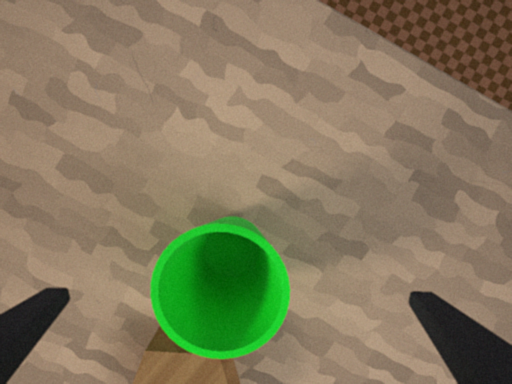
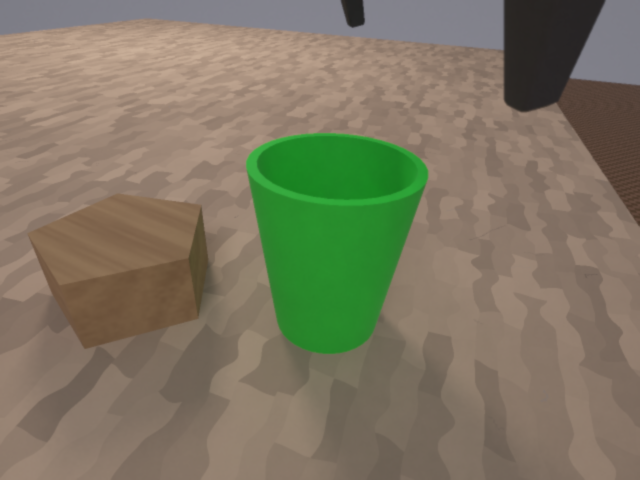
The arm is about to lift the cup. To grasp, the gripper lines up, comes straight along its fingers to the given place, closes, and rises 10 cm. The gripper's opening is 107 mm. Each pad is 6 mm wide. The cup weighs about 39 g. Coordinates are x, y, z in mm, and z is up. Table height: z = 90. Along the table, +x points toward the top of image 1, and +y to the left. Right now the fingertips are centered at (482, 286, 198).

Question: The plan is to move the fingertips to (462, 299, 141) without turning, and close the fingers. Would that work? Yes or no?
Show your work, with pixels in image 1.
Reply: Open fingertips: (112, 284) and (326, 286)
Their height above the table: 51 mm
Way in: clear.
The fingers overlap it by 21 mm from their tips.
Width at the pads: 57 mm
Once gripped, the pads press on it about 20° from head-on.
Weight: about 39 g
Center of mass: (227, 265)
The pads can hold that.
Answer: Yes

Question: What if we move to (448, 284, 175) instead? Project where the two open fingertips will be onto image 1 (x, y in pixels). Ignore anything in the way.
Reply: (114, 350) and (383, 353)

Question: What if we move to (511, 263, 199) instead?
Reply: (138, 204) and (493, 207)

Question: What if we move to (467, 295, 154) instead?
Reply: (109, 284) and (343, 287)

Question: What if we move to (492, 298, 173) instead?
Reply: (75, 243) and (349, 246)

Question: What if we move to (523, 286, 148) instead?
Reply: (127, 161) and (361, 164)

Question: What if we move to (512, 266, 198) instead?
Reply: (130, 200) and (479, 203)

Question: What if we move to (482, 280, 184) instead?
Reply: (110, 277) and (408, 280)
